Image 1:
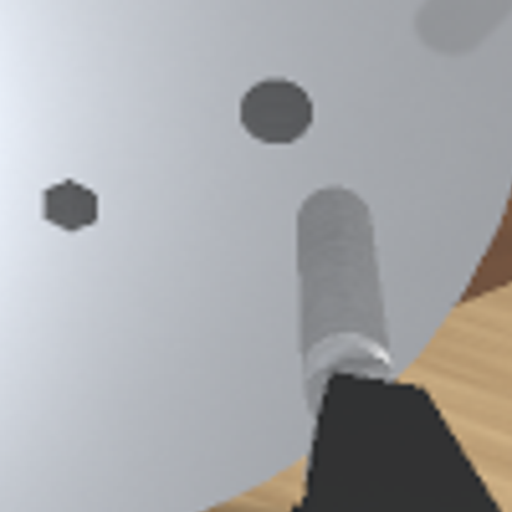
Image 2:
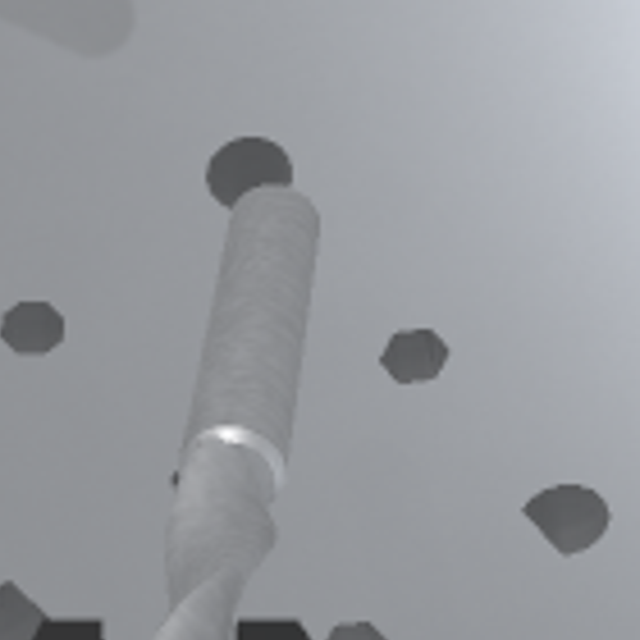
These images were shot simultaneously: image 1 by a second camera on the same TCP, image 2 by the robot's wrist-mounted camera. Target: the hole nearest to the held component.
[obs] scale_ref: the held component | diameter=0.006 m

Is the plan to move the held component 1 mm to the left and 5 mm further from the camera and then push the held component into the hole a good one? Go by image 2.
Not yet. Swing the held component's tail end 9.2° to the right and 2.3° further from the camera, pivoting on its leading end. Then make that move, and slide it straight in.
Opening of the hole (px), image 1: [276, 112]
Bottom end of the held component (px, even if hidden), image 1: [333, 219]
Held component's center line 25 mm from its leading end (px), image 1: [345, 353]
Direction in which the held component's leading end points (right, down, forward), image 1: [0.01, -0.31, 0.95]
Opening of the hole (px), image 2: [249, 175]
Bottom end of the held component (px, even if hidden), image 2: [275, 219]
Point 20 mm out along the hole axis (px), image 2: [270, 323]
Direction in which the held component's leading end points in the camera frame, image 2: [0.17, -0.51, 0.84]
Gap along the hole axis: 16 mm
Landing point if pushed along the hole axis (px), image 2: [258, 108]
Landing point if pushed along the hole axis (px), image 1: [336, 128]
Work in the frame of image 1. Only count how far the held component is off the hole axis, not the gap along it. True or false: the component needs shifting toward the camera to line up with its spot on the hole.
True
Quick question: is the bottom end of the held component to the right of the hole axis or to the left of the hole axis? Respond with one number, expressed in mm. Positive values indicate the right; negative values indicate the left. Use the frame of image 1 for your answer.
5
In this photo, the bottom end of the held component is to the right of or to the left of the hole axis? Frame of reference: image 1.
Right
